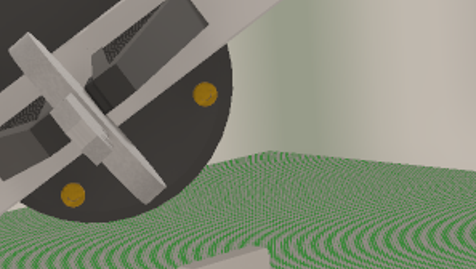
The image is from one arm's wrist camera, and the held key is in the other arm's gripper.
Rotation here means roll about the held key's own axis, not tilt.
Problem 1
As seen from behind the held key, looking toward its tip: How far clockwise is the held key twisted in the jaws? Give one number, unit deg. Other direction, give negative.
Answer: 4.5
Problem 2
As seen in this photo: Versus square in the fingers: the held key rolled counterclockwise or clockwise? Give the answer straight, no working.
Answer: Counterclockwise
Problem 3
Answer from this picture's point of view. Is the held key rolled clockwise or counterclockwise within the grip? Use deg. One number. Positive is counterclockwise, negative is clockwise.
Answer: 4.5
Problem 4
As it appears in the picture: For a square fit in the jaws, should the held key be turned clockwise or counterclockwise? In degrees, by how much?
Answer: 4.5 degrees clockwise
